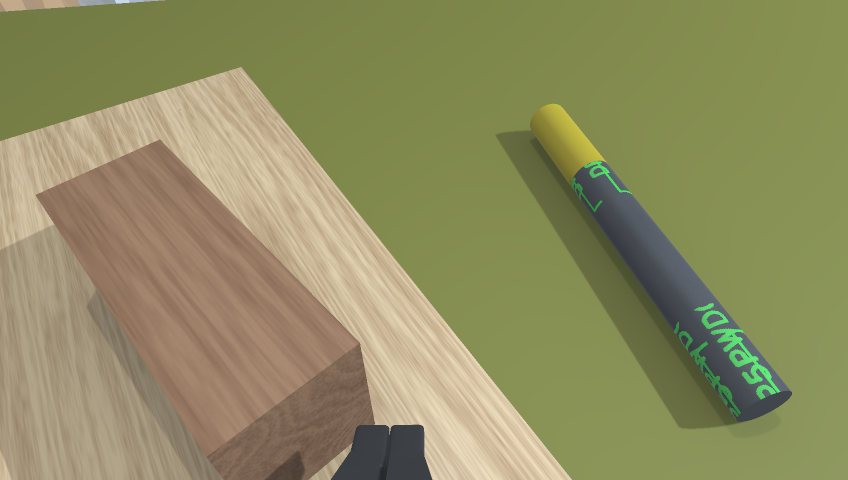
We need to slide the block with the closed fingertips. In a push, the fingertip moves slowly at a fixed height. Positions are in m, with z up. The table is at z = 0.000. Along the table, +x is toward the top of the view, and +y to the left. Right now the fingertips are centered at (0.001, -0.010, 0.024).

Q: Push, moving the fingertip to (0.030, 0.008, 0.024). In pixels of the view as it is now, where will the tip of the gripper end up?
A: (328, 350)

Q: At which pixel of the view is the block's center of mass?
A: (202, 307)

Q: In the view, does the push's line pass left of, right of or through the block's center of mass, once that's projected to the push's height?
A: Right of it

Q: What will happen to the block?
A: It slides, and turns counterclockwise by about 10° (seen from above).

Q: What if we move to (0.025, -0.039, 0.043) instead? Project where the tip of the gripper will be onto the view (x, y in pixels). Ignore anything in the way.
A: (514, 324)

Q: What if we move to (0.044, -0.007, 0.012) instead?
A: (390, 332)

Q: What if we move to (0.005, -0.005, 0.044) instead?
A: (361, 402)
